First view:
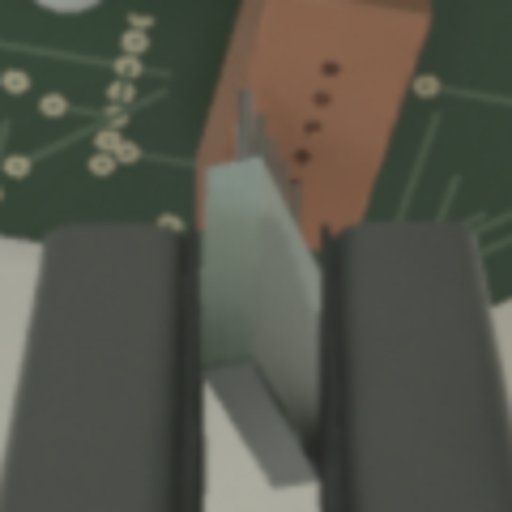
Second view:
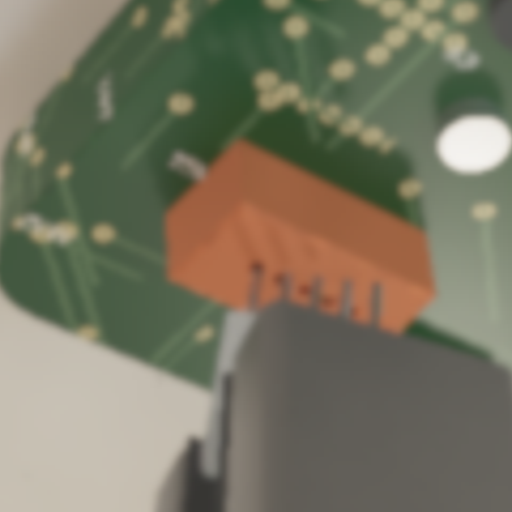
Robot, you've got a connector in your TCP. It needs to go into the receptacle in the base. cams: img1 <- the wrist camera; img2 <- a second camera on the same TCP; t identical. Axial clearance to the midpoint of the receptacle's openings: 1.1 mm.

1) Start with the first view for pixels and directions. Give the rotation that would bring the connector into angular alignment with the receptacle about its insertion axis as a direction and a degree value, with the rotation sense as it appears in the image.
clockwise 32.7 deg
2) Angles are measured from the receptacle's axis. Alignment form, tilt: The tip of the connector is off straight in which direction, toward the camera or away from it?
The tip is off straight by 11.1° toward the camera.
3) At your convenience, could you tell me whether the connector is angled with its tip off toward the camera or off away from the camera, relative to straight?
Toward
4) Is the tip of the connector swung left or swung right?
It's swung right.
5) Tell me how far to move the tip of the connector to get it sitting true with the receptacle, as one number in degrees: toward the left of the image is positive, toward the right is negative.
4.1°
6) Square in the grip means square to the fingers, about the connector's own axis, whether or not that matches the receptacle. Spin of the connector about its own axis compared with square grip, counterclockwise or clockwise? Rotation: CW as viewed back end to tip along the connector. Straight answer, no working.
Counterclockwise
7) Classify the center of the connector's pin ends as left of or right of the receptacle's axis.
Left
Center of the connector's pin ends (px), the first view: (271, 141)
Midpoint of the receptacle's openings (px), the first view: (311, 129)
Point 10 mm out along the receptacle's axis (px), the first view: (319, 226)
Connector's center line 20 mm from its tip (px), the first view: (263, 393)
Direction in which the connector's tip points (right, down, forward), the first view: [0.04, -0.69, 0.72]
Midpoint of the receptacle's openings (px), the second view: (304, 290)
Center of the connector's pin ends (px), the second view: (317, 279)
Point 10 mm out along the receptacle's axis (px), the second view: (313, 380)
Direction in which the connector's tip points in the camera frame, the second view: [0.08, -0.55, 0.83]
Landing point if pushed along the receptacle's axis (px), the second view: (316, 269)
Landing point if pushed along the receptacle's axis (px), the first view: (270, 131)
